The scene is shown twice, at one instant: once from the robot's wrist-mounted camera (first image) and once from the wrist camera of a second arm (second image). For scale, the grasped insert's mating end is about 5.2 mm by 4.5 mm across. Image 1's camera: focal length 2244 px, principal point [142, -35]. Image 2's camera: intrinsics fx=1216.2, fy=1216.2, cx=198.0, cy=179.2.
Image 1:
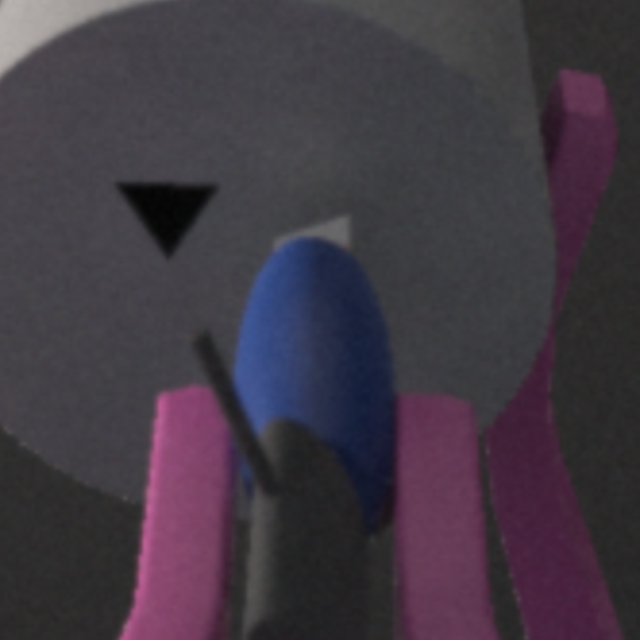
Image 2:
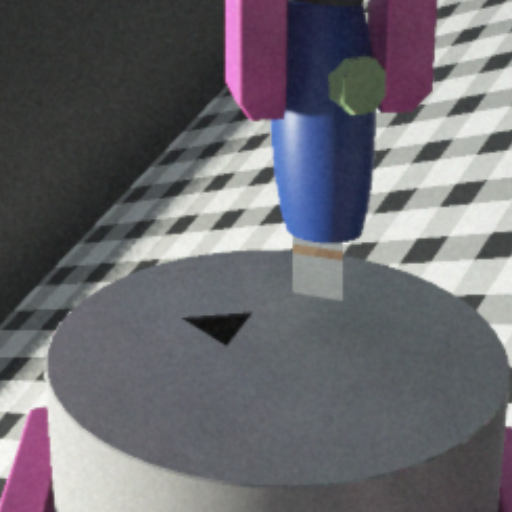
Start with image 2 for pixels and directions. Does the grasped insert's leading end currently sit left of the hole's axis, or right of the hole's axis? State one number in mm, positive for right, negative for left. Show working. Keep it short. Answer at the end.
Tip at [324, 291], hole at [220, 325]
Gap along the axis ≈ 3.0 mm
Pushed straight in, it lands at [323, 319]
Its miss has a component of 103.3 px right
Scale that way ≈ 10.39 px/mm
Offset = 103.3 / 10.39 = 9.9 mm
Answer: 9.9

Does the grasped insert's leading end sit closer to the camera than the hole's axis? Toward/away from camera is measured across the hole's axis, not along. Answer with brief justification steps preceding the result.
Image 2: tip at [324, 291], hole at [220, 325]
Image 1: tip at [320, 245], hole at [167, 209]
Let g be the gap along the axis, d the offset away from image 2's camera, and s the offset to the right in image 2
s ≈ 9.9 mm
In image 2 it looks 3.1 mm out along the axis: 0.88 g + 0.48 d - 0.02 s = 3.1
In image 1 it looks 1.1 mm out along the axis: 0.56 g - 0.83 d + 0.06 s = 1.1
Solving: g = 3.0 mm, d = 1.4 mm
Answer: no

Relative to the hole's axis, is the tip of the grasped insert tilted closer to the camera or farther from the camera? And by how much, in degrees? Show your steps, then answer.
If it were straight, the grasped insert would be seen about 63° from end-on
It's seen about 69° from end-on
Its back end leans 69 - 63 = 6° farther from the camera, so its tip points closer to the camera
Answer: 6° closer

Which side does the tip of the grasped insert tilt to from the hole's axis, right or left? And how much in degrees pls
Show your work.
Tip at [324, 291]
20 mm back along its center line: [322, 86]
If it were straight, that would be at [329, 92]
The difference has a component of 6.3 px left
At about 11.11 px/mm, that's 6.3 / 11.11 = 0.6 mm
Its back end leans asin(0.6 / 20) = 2° that way, so its tip points right
Answer: 2° right

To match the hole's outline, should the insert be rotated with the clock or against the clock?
with

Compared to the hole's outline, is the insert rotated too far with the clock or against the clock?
against
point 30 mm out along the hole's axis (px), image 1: [129, 522]
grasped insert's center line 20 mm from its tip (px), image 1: [315, 417]
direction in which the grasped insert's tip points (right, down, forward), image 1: [0.09, -0.36, 0.93]
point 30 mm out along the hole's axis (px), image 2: [217, 20]
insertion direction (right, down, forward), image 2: [0.02, 0.93, 0.38]
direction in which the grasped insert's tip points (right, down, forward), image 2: [0.04, 0.96, 0.27]
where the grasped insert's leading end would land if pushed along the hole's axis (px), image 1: [320, 219]
